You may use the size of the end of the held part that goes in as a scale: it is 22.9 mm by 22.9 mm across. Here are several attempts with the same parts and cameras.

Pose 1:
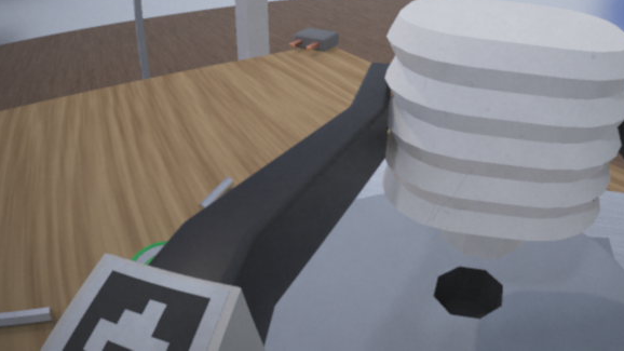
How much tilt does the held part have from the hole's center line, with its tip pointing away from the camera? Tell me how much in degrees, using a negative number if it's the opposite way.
0

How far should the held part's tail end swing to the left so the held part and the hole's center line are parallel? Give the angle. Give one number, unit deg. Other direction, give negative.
0
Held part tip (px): (482, 231)
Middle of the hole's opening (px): (469, 291)
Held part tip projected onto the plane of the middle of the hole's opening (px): (466, 304)
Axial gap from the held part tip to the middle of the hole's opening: 0.0342 m

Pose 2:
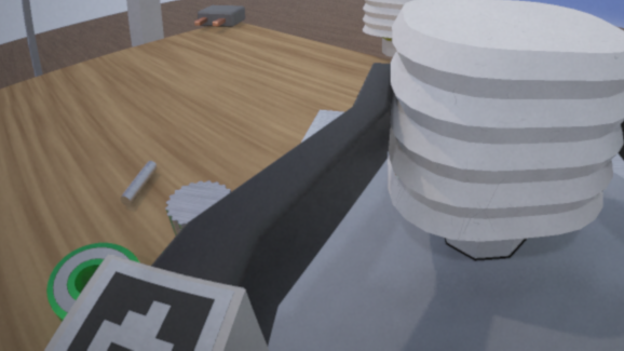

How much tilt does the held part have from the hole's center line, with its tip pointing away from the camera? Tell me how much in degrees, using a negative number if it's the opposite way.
0

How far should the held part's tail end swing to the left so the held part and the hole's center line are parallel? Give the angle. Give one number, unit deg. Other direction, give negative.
0
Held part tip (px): (483, 229)
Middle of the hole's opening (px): (483, 231)
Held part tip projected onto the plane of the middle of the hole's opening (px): (483, 230)
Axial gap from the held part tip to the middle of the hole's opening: 0.0003 m

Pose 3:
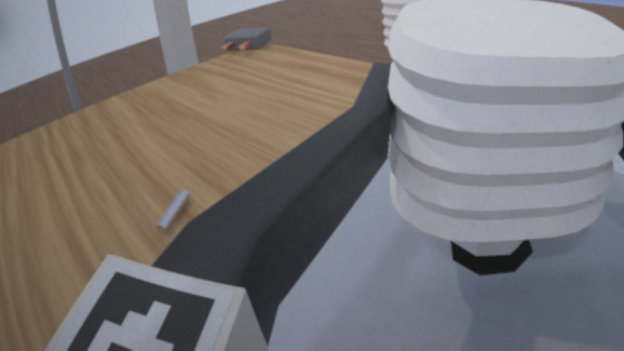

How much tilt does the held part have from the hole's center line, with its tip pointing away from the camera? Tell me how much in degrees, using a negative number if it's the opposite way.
+1

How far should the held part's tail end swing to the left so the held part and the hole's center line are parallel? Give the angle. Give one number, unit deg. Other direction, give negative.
+4
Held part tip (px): (487, 227)
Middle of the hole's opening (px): (491, 245)
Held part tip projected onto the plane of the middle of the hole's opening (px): (486, 242)
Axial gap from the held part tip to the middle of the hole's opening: 0.0059 m

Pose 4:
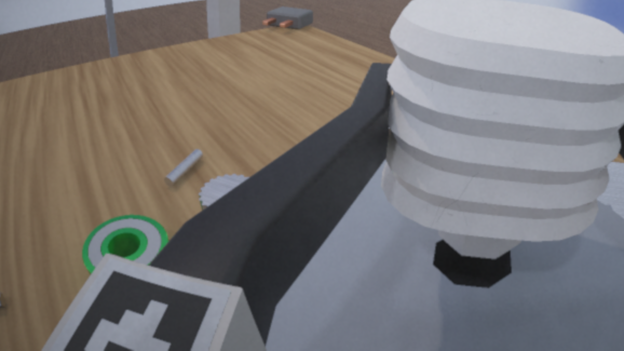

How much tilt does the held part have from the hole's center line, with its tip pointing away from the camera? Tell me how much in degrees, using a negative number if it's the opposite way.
0

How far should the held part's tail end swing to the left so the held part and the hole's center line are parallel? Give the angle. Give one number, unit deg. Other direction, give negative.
0
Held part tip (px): (479, 230)
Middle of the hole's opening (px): (472, 257)
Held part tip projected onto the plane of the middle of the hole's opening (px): (472, 257)
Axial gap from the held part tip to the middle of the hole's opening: 0.0115 m

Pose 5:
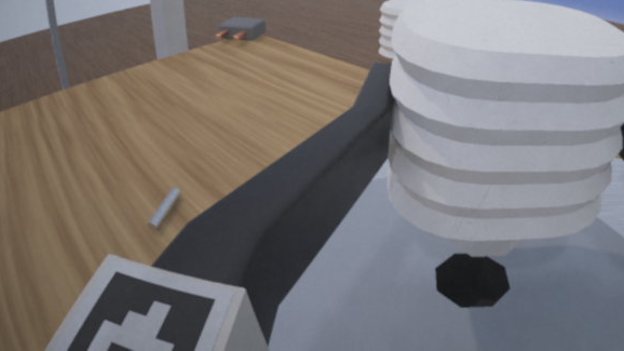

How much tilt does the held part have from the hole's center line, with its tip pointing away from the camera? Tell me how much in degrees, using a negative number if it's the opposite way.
0

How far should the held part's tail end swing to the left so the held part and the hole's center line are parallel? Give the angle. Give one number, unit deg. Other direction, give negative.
0
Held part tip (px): (482, 228)
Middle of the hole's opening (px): (472, 278)
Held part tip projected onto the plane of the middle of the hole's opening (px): (472, 278)
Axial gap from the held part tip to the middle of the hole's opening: 0.0230 m

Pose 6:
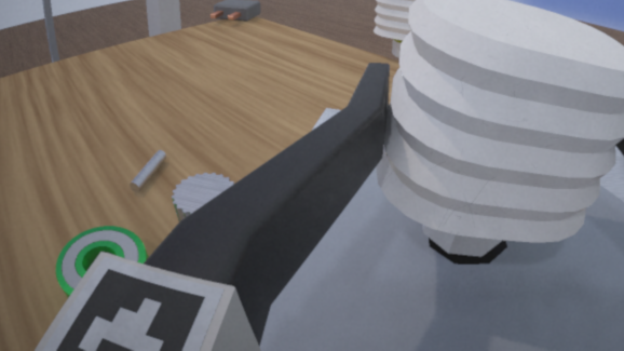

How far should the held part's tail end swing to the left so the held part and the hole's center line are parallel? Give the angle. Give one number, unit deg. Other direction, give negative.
+8
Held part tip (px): (460, 227)
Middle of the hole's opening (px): (467, 236)
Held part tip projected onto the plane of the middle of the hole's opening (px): (457, 243)
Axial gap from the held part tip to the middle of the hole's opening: 0.0066 m

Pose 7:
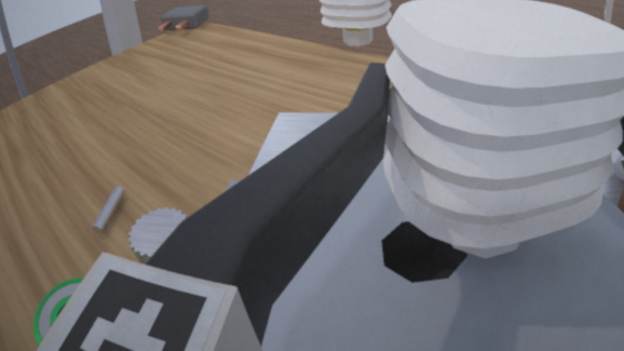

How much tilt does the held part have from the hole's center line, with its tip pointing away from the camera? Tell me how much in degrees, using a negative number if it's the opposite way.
-4

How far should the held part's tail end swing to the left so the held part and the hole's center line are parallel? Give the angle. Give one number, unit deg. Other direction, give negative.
+3
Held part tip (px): (482, 228)
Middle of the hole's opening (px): (423, 248)
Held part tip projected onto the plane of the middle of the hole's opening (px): (481, 237)
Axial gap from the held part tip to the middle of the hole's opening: 0.0040 m
